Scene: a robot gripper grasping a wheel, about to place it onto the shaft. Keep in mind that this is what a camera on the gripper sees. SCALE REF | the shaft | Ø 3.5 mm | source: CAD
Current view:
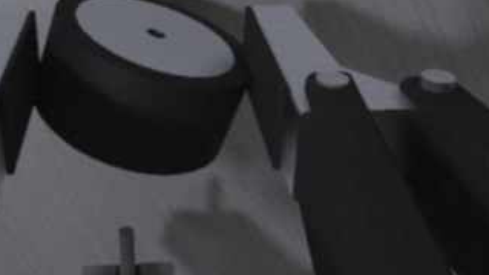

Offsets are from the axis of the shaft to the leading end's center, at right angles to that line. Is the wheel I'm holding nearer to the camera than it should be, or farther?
It's farther than it should be.
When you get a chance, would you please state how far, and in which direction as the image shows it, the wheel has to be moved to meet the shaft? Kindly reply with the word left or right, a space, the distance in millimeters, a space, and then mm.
left 1 mm
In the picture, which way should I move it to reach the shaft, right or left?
left
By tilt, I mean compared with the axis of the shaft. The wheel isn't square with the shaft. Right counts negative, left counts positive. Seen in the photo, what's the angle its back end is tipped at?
-18°
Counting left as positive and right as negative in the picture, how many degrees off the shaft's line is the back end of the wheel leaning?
-18°
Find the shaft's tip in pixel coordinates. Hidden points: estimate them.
x=126, y=231
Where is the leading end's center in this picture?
x=127, y=115
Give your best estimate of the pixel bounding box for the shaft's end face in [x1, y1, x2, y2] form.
[118, 226, 133, 237]
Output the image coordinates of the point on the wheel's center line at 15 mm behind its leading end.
x=149, y=52
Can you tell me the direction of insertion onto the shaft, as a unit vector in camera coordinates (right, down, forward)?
[0.02, 0.91, 0.43]
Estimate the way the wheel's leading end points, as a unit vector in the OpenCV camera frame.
[-0.30, 0.87, 0.40]
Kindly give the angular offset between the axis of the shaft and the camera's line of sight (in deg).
49°
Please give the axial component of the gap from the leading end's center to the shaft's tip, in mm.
28 mm
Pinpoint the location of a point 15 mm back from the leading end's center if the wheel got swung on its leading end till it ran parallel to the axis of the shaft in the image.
x=125, y=49
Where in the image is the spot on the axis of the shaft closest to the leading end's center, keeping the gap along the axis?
x=122, y=122
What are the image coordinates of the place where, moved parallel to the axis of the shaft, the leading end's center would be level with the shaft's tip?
x=131, y=223
